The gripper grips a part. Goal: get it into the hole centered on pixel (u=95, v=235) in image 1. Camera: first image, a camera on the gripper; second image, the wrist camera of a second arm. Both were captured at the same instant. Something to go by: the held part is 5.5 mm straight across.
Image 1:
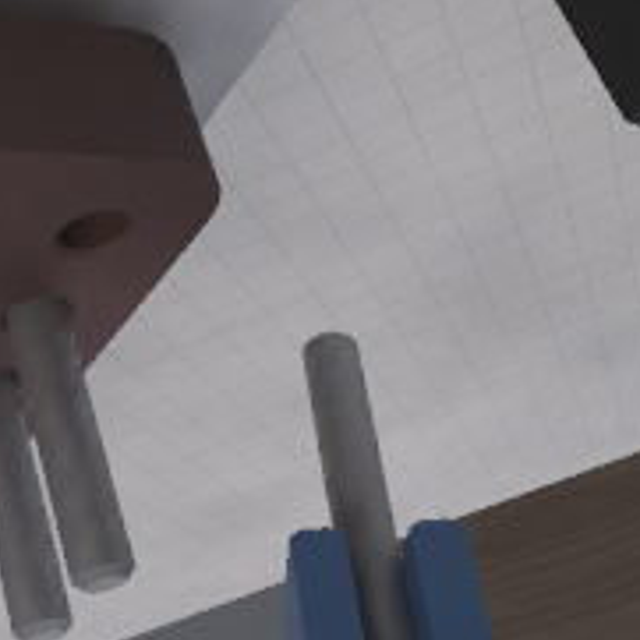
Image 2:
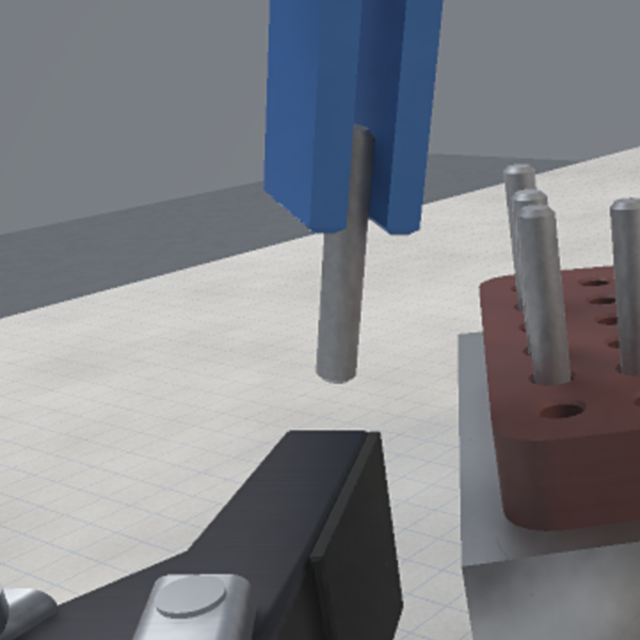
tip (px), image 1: (328, 342)
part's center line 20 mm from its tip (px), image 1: (362, 522)
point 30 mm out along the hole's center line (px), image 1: (195, 579)
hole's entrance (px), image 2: (561, 408)
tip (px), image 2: (335, 378)
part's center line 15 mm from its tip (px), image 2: (342, 278)
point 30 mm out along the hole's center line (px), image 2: (539, 189)
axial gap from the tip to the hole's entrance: 4 mm
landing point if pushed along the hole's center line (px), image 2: (340, 401)
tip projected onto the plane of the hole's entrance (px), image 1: (317, 311)
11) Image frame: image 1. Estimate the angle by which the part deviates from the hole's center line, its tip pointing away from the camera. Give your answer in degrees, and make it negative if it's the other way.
+12
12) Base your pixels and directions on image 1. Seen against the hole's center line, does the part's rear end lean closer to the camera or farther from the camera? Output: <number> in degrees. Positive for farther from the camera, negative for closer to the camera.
-12
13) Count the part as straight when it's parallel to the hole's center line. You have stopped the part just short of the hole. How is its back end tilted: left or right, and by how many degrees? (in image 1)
Left, 9°
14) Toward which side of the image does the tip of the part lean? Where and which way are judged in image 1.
Right
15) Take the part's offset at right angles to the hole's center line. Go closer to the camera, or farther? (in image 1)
Closer.
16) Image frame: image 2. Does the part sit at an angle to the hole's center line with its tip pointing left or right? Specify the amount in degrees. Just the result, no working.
14° left
